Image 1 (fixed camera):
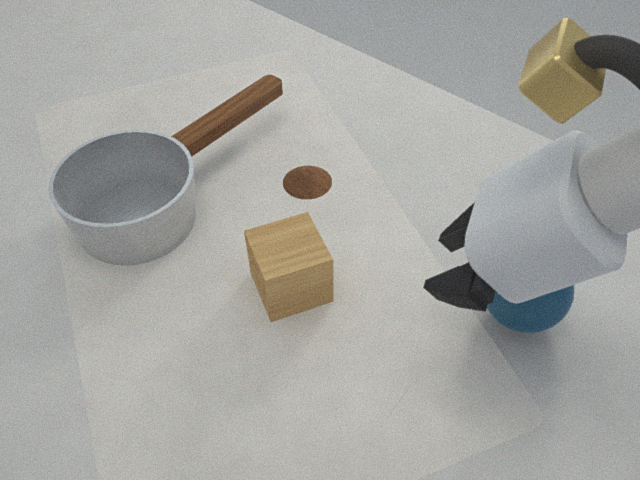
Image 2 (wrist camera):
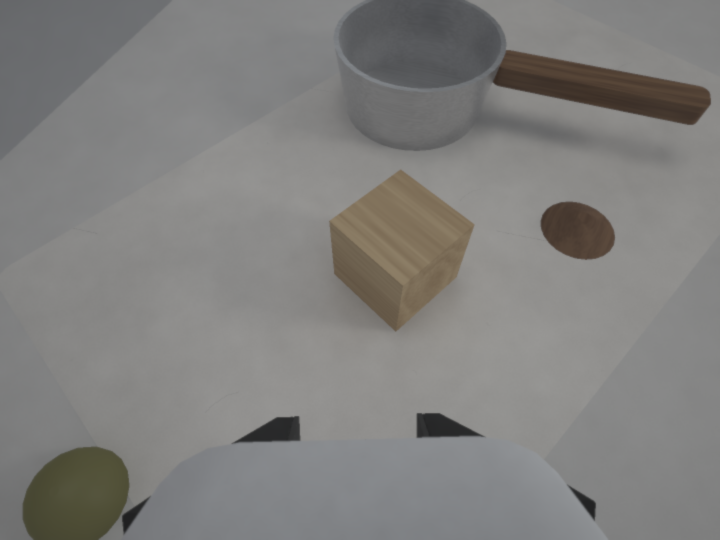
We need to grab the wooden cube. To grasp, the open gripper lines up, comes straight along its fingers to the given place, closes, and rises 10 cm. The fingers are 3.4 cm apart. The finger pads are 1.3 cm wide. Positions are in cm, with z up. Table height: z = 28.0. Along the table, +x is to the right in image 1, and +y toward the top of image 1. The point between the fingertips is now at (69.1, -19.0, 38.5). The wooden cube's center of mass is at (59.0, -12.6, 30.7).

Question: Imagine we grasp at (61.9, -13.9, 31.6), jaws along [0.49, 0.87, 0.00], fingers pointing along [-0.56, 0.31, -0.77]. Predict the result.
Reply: It slips out as the fingers close.
